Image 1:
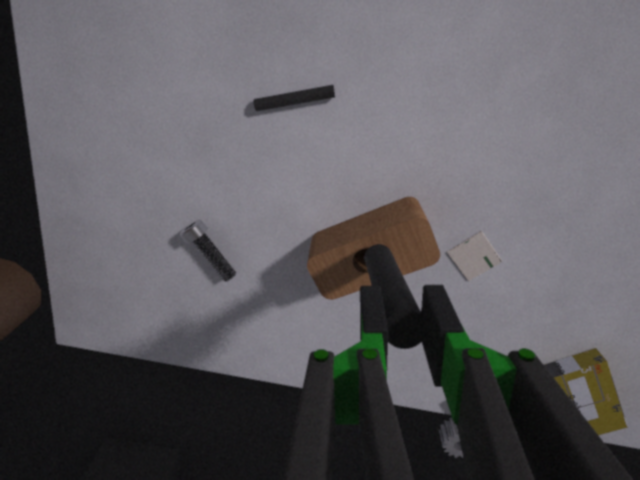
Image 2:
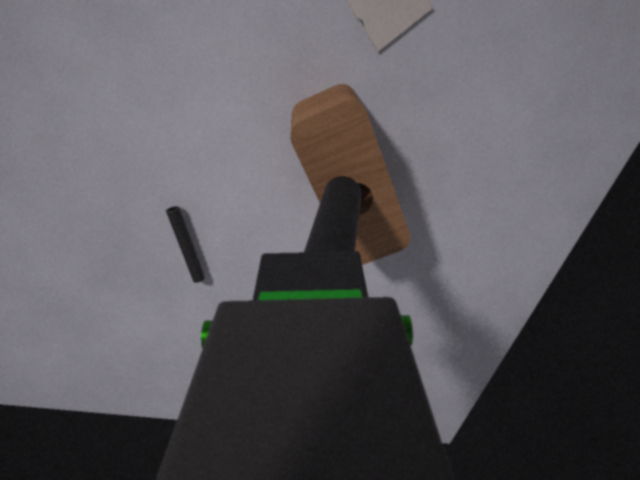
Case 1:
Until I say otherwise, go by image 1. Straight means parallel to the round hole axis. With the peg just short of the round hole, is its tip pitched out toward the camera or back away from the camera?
Back away from the camera
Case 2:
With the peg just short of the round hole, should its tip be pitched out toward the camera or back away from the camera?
Out toward the camera
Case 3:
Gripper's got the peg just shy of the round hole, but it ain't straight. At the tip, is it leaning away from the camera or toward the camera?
Away
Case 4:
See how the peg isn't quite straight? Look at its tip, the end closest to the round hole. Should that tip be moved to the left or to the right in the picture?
Right
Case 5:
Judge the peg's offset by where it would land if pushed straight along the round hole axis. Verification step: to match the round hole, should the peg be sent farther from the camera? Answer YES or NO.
YES
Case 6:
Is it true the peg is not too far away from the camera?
Yes
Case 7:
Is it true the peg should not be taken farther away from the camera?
No
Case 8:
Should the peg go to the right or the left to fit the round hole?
It should go to the left.
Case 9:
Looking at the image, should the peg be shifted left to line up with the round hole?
Yes
